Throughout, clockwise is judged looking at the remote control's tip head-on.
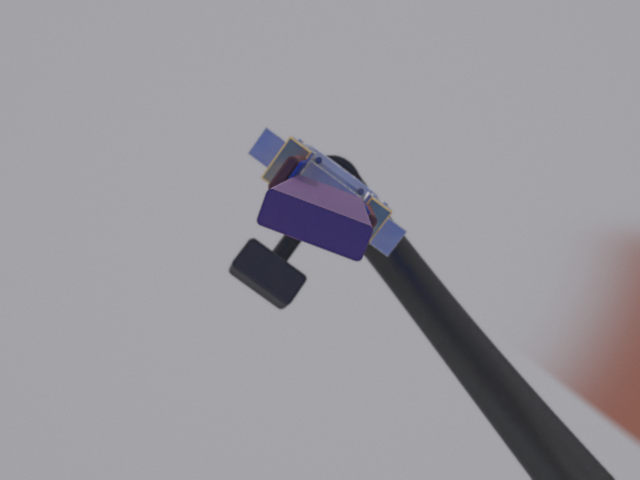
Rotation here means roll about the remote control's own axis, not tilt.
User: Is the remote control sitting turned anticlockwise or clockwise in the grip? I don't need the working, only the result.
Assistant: anticlockwise
